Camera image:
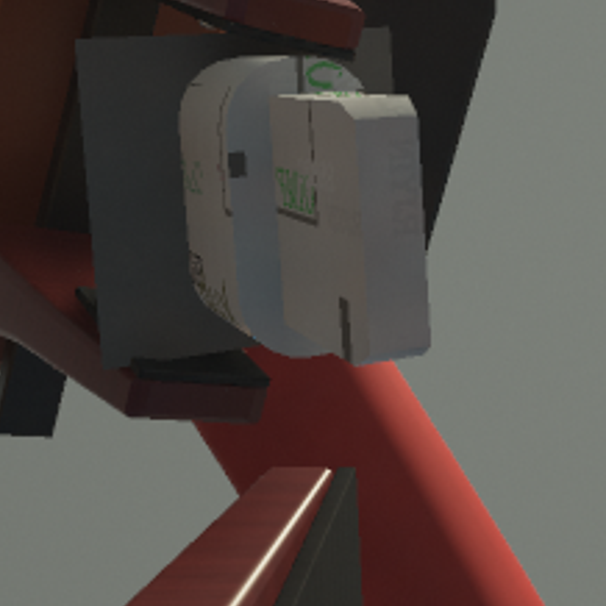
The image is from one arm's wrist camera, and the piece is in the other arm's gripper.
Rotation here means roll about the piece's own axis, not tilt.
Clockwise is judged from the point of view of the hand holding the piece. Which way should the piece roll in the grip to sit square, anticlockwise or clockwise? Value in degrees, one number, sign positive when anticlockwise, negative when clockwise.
16
